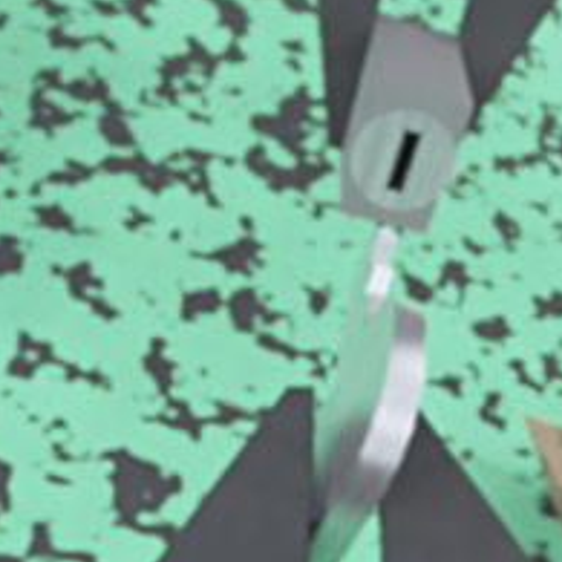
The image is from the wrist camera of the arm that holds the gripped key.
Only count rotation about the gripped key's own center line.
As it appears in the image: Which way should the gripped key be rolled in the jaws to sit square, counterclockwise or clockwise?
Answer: Counterclockwise
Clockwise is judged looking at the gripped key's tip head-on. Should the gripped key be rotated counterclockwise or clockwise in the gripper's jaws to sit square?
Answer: Clockwise
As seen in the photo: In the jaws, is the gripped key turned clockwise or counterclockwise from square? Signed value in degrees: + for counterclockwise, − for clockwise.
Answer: -24
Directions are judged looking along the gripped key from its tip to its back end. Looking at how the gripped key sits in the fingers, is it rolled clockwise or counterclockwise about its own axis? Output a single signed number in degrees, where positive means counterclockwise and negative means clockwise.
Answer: +24
